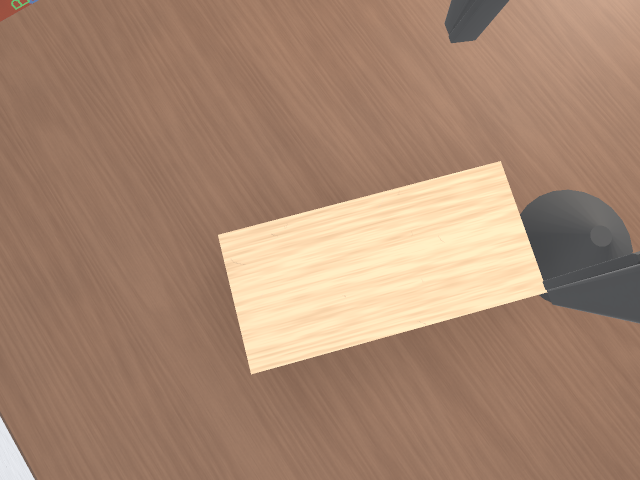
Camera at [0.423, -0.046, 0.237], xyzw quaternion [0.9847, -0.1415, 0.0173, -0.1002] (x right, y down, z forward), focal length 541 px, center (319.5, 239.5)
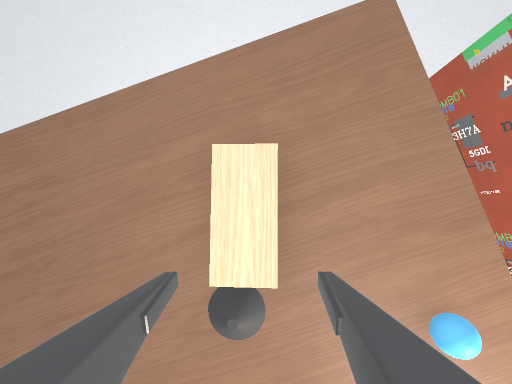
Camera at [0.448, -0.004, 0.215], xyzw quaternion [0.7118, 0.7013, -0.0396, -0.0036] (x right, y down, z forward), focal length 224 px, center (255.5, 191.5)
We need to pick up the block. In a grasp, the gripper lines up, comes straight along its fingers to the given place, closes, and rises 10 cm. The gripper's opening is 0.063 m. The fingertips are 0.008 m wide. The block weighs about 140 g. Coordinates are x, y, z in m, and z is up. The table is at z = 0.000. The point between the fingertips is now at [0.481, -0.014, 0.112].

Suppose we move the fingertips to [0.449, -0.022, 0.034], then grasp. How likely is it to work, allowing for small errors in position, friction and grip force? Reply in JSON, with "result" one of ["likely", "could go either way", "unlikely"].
{"result": "likely"}

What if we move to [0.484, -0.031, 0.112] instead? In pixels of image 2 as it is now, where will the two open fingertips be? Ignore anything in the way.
[141, 285] and [279, 285]

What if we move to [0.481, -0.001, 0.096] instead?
[214, 268] and [336, 268]
